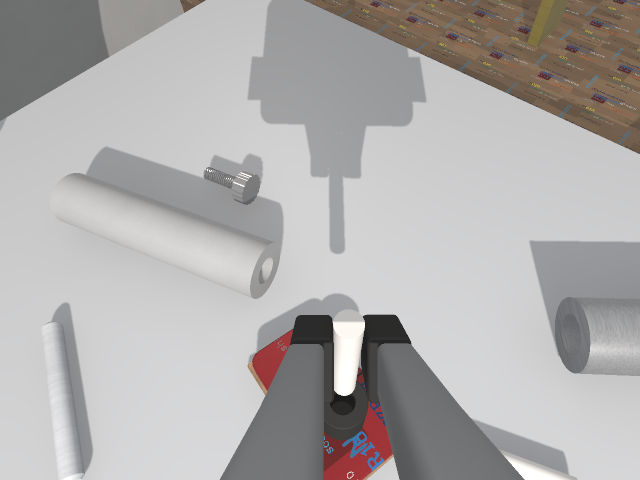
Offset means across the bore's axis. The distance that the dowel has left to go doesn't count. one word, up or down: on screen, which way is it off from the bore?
up
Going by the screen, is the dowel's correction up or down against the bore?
The correction is down on the screen.
